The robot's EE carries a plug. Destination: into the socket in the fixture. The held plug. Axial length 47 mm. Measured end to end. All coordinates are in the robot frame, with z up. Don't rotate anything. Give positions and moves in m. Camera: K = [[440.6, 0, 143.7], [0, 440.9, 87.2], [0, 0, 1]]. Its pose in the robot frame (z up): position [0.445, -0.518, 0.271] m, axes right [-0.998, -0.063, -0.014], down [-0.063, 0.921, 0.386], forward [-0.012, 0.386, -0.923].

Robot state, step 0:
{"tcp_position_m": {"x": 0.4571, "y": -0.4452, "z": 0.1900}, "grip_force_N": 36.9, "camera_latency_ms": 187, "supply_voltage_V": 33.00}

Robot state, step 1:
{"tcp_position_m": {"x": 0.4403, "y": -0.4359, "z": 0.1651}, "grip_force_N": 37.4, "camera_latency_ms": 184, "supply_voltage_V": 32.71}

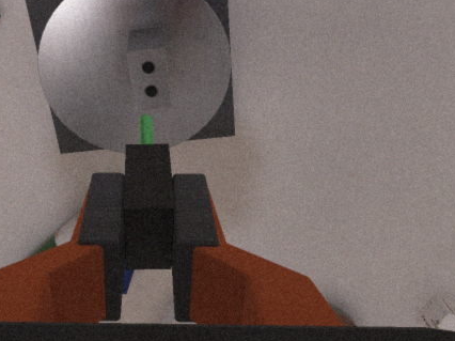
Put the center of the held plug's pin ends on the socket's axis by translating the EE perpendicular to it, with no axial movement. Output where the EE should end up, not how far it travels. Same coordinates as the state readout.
{"x": 0.4390, "y": -0.4361, "z": 0.1651}

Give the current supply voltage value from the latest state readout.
32.71 V

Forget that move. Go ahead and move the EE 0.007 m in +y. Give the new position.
{"x": 0.4403, "y": -0.4289, "z": 0.1651}
